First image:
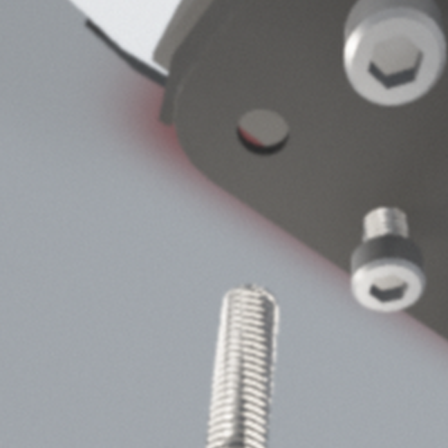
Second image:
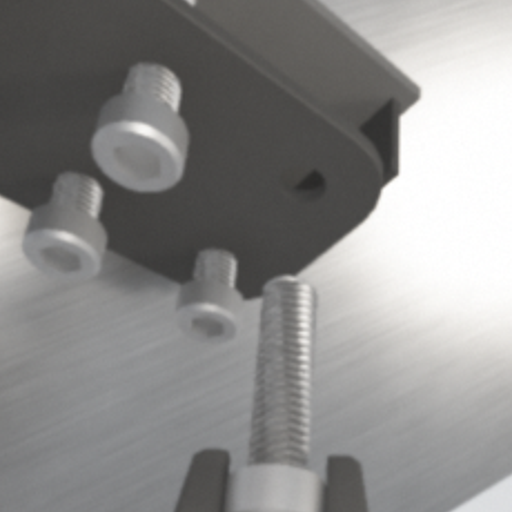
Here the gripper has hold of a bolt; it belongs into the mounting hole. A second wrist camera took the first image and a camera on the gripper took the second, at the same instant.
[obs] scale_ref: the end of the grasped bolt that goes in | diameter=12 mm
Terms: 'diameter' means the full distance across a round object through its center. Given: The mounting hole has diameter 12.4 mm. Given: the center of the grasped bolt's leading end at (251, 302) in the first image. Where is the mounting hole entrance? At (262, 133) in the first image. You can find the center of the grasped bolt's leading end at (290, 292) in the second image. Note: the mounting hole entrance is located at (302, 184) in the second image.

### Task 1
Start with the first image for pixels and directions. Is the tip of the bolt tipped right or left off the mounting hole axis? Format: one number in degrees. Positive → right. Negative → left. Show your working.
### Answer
Tip at (251, 302)
30 mm back along its center line: (240, 416)
If it were straight, that would be at (241, 416)
The difference has a component of 1.6 px left
At about 5.12 px/mm, that's 1.6 / 5.12 = 0.3 mm
Its back end leans asin(0.3 / 30) = 1° that way, so its tip points right
Answer: 1
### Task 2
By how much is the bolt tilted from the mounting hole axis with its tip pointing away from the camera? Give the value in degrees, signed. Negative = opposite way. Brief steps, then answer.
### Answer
If it were straight, the bolt would be seen about 47° from end-on
It's seen about 48° from end-on
Its back end leans 48 - 47 = 1° away from the camera, so its tip points toward the camera
Answer: -1
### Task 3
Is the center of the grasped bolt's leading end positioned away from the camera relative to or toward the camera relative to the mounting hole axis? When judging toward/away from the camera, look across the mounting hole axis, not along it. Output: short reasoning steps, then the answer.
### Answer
The first image: tip at (251, 302), mounting hole at (262, 133)
The second image: tip at (290, 292), mounting hole at (302, 184)
Let g be the gap along the axis, d the offset away from the first image's camera, and s the offset to the right in the first image
s ≈ 0.7 mm
In the first image it looks 34.2 mm out along the axis: 0.58 g + 0.82 d = 34.2
In the second image it looks 22.3 mm out along the axis: 0.7 g - 0.71 d = 22.3
Solving: g = 43.2 mm, d = 11.2 mm
Answer: away
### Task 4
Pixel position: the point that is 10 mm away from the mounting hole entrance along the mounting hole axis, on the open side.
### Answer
(260, 160)
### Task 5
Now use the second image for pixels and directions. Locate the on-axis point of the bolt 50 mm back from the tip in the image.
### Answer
(274, 508)
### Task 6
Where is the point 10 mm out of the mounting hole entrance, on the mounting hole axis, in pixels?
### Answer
(299, 213)
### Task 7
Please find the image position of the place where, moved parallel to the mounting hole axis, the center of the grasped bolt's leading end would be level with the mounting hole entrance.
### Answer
(302, 149)
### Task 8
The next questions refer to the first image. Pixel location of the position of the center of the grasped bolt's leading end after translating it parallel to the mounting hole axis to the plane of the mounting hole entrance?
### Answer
(262, 173)
